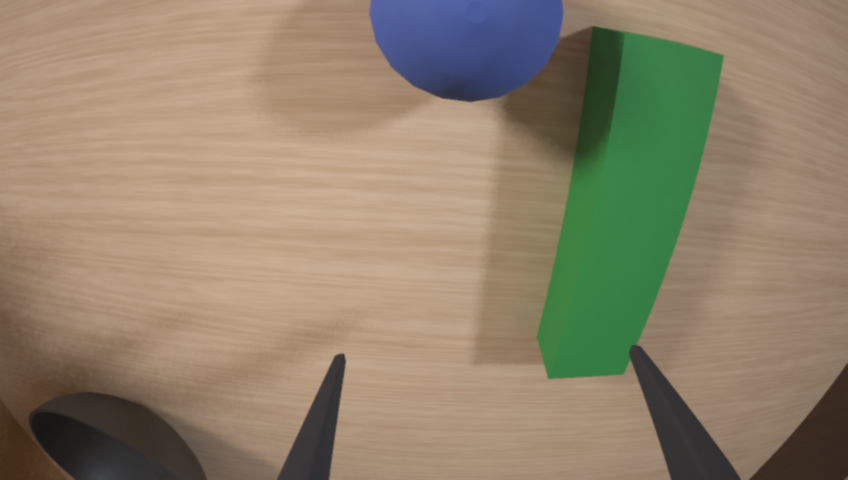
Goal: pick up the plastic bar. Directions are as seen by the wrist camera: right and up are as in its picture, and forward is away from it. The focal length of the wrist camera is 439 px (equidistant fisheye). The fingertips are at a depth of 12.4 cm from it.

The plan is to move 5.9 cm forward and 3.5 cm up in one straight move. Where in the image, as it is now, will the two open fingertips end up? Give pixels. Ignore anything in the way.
(369, 237) and (573, 236)

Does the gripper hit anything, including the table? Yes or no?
Yes

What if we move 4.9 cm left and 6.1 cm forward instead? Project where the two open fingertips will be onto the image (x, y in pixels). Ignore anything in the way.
(262, 317) and (459, 319)

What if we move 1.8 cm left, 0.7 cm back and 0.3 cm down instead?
(281, 371) and (586, 368)
